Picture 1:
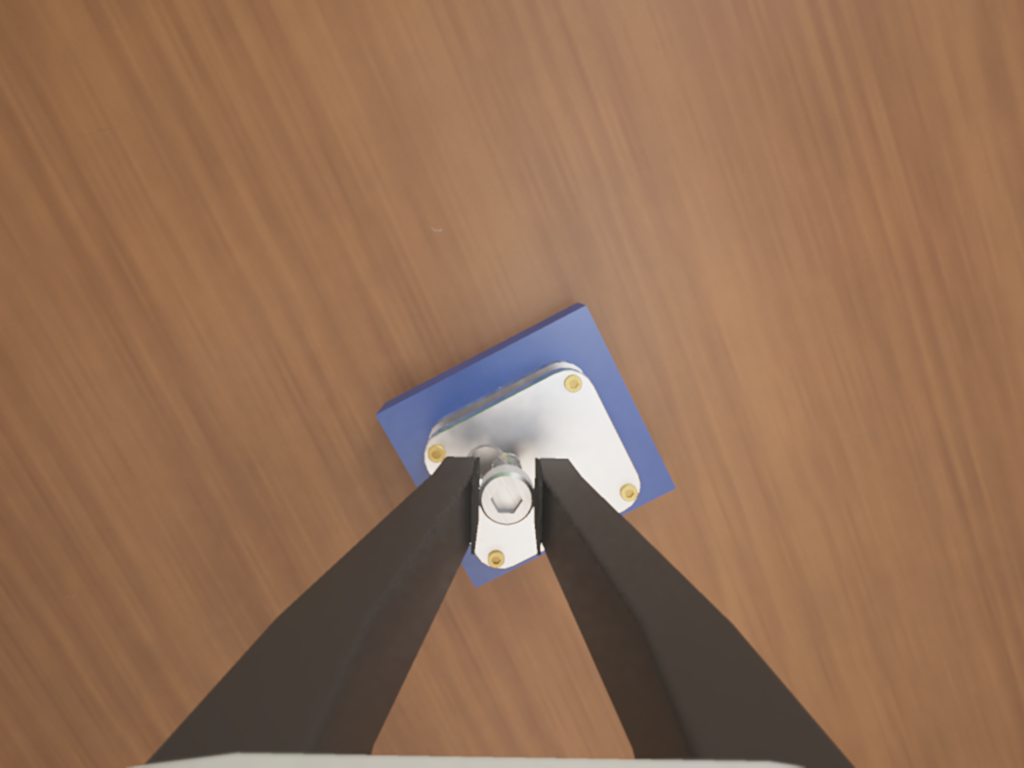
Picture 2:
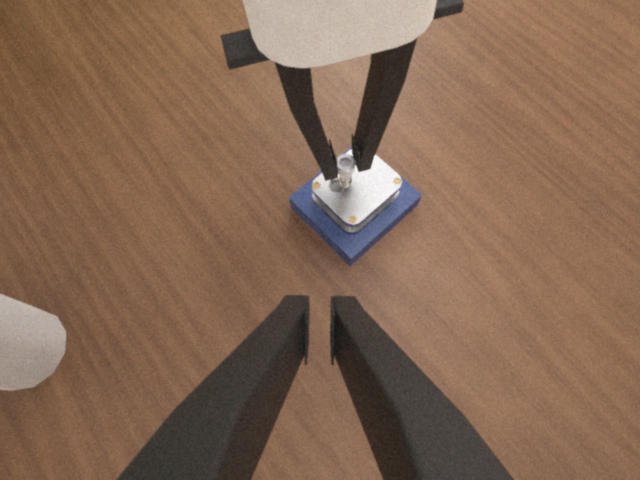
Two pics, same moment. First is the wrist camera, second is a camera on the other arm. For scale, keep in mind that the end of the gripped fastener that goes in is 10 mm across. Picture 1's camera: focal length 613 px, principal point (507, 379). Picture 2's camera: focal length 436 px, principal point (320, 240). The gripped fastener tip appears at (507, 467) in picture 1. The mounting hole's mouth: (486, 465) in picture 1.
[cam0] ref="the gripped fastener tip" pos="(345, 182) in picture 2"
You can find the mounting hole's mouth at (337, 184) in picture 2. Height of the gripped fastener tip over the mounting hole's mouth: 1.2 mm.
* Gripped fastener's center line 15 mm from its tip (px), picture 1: (506, 482)
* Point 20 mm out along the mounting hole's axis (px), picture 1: (486, 486)
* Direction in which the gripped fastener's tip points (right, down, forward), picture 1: [0.00, -0.16, 0.99]
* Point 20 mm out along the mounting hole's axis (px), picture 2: (337, 171)
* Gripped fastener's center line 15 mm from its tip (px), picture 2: (345, 172)
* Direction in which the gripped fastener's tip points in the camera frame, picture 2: [0.06, 0.38, 0.92]
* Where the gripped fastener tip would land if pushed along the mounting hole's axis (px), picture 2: (345, 183)
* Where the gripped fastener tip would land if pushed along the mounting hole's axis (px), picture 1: (507, 465)
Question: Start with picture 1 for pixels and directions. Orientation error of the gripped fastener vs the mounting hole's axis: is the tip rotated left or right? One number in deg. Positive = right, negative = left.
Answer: 2
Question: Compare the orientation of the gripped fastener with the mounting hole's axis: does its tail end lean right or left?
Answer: Left
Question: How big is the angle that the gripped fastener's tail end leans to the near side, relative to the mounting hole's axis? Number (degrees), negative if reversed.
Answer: 1
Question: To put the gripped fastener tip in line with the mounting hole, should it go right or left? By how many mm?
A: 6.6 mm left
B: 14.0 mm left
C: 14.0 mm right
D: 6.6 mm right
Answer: A
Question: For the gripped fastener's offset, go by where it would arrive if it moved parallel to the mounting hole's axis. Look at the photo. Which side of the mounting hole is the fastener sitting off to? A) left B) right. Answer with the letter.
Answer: B
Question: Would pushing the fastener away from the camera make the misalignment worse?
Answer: Yes
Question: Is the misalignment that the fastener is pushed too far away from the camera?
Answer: Yes
